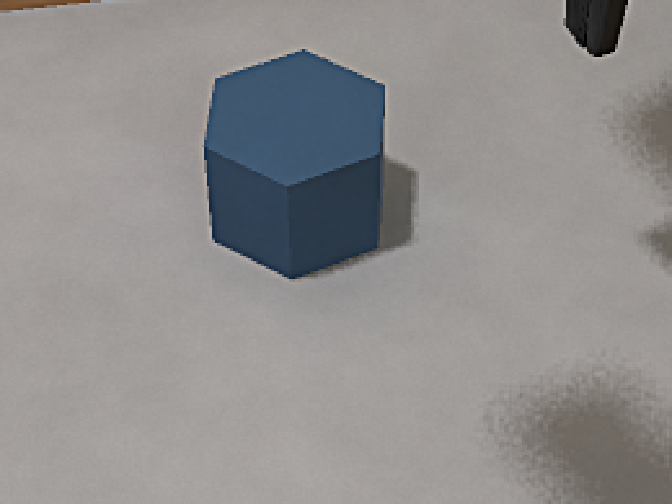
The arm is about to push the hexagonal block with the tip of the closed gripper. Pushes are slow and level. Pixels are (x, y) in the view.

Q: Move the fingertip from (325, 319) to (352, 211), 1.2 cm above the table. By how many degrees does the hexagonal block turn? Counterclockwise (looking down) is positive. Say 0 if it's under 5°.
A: 20
